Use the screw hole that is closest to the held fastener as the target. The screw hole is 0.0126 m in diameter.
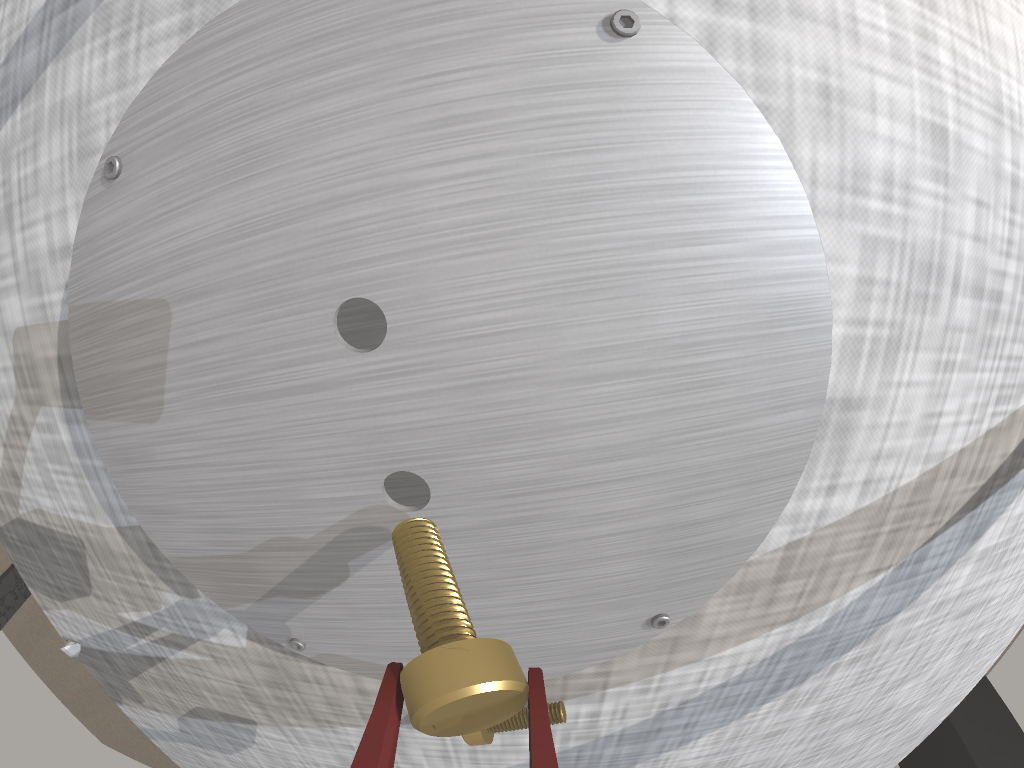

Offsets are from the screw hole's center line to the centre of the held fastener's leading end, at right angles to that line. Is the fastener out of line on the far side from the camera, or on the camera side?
On the far side from the camera, 5 mm.
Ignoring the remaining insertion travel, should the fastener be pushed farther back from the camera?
No.
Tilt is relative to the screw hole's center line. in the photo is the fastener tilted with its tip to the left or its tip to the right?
left
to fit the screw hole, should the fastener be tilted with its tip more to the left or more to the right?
right
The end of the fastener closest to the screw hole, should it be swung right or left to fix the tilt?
It should be swung right.
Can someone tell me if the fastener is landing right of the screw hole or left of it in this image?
It's landing right of it.
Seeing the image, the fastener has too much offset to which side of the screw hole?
The right
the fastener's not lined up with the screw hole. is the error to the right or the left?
to the right
